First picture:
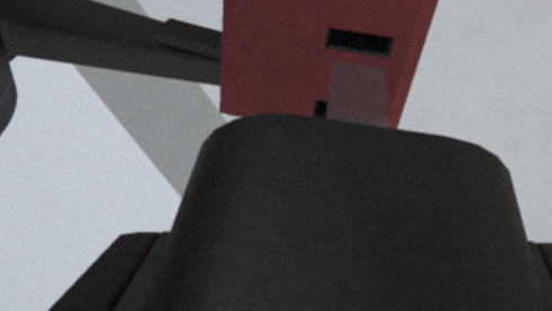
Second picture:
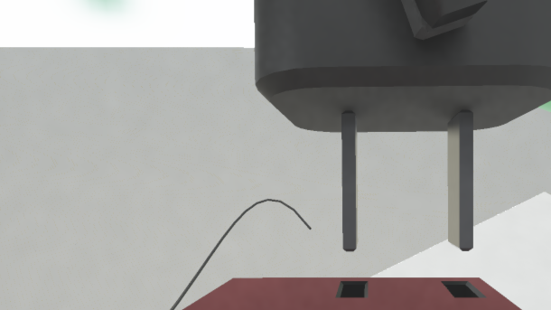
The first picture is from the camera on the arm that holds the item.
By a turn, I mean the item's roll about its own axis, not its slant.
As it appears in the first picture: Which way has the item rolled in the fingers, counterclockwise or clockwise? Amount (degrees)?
10° clockwise
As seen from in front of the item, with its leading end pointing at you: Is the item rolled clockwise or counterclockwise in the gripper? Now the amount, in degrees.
10° counterclockwise
